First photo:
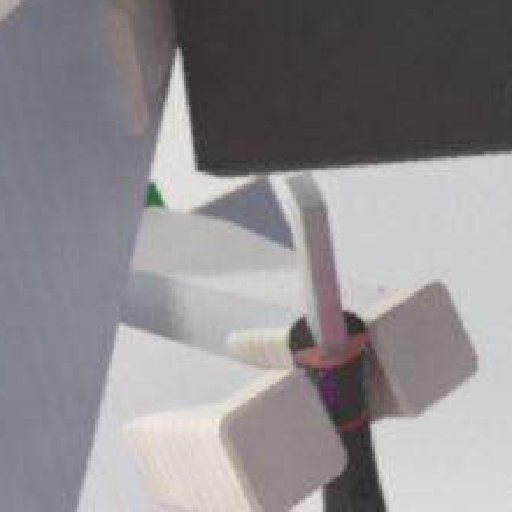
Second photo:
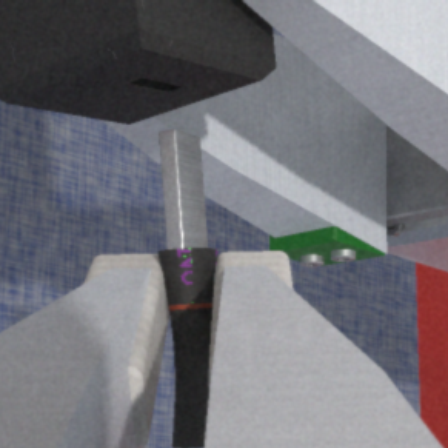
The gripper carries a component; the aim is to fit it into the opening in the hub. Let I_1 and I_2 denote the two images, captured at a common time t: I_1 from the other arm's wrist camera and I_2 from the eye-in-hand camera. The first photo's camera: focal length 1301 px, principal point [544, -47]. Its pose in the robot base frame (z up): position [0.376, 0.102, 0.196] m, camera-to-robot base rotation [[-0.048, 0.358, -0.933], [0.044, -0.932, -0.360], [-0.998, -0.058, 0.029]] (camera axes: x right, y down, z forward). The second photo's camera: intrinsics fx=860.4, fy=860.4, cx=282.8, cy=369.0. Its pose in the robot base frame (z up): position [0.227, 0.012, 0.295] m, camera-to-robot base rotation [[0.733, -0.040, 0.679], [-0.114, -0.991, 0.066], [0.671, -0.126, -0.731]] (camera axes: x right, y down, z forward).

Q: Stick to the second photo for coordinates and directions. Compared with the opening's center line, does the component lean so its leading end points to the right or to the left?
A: right
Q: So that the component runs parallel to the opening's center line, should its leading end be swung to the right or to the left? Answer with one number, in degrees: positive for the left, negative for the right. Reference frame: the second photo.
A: 2
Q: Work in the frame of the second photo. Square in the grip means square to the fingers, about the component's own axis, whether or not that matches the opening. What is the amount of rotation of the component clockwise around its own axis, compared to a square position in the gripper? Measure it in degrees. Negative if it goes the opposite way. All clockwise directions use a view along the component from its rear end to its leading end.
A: -24
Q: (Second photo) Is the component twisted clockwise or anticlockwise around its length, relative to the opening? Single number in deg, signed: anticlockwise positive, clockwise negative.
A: -16
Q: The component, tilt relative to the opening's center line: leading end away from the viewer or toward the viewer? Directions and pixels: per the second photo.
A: toward
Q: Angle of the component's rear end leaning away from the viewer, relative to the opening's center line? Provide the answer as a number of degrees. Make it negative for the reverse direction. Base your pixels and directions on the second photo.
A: 2
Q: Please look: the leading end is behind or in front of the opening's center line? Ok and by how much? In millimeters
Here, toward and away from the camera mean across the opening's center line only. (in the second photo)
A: in front, 4 mm
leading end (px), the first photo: [304, 190]
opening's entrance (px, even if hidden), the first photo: [356, 112]
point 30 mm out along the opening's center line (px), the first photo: [388, 440]
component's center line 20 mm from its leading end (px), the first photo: [338, 403]
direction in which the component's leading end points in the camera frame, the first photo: [-0.09, -0.95, -0.30]
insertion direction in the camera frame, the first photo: [-0.05, -0.95, -0.30]
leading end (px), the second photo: [180, 134]
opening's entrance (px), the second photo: [155, 86]
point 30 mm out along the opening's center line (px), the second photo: [180, 333]
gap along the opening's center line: 7 mm
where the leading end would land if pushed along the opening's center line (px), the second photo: [174, 73]
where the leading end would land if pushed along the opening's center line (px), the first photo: [295, 108]
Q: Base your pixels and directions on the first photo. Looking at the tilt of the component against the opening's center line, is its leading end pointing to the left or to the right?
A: left
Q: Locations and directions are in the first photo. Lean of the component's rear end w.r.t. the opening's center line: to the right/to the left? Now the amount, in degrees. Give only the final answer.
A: right, 2°
